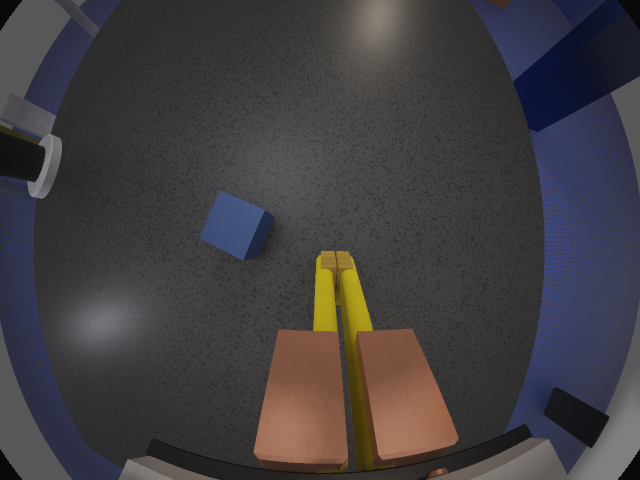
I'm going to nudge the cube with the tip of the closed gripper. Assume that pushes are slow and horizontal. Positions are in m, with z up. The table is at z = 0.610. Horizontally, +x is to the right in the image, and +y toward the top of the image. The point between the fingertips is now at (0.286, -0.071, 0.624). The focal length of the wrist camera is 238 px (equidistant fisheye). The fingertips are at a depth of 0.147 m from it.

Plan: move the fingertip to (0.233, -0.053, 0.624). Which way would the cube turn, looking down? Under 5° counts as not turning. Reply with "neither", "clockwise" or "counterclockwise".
clockwise

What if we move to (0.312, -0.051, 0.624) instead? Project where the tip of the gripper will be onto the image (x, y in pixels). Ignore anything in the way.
(373, 237)
